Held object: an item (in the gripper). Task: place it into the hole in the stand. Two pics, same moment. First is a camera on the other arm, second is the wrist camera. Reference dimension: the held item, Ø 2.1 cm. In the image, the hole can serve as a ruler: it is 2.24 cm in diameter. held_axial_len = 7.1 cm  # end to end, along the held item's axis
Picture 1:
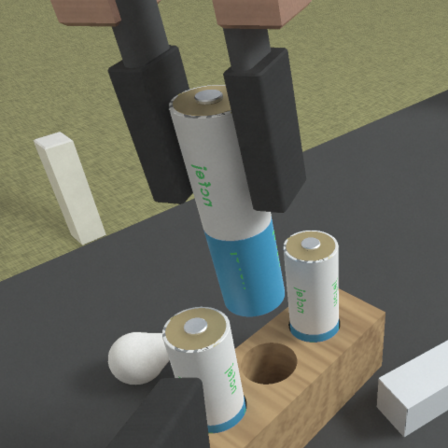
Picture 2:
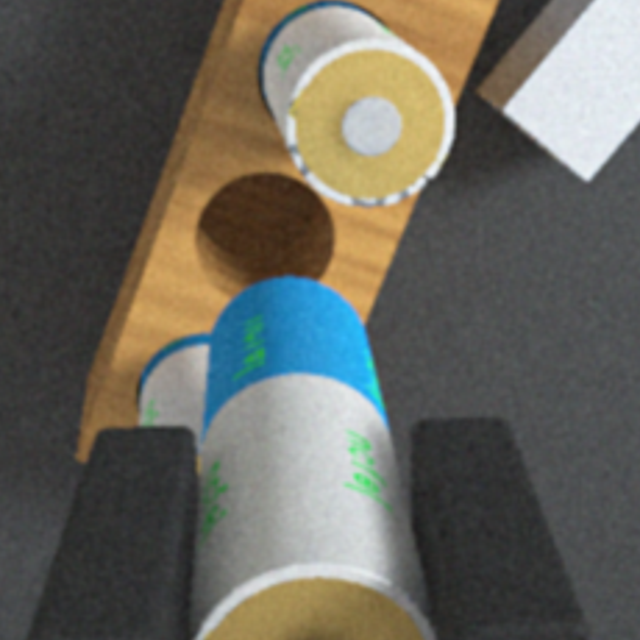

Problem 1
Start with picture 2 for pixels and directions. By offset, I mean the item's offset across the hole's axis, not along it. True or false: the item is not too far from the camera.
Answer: False
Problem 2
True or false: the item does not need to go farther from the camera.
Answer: True
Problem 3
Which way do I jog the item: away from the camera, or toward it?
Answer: toward
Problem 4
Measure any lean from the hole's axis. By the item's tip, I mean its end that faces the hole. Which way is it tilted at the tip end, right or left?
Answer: right
